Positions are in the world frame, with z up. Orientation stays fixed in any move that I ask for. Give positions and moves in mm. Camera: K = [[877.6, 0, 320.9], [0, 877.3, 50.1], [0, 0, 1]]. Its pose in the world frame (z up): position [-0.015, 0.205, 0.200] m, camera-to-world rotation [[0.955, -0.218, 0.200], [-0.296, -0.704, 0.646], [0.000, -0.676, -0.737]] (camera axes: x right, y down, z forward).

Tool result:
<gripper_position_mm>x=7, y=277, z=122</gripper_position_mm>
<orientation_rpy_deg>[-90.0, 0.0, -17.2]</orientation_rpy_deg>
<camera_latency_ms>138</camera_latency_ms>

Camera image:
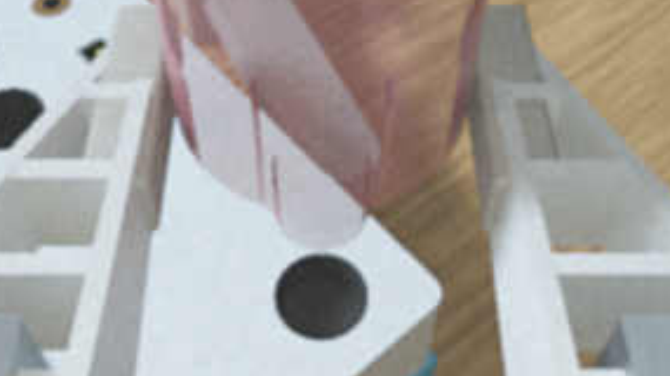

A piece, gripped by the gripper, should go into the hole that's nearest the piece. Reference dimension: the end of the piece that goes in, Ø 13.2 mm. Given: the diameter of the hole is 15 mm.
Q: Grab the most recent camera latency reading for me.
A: 138 ms
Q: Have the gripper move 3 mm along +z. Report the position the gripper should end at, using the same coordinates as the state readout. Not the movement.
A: x=7, y=277, z=125
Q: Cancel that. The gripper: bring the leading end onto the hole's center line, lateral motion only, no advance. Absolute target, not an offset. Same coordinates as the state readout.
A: x=7, y=277, z=122
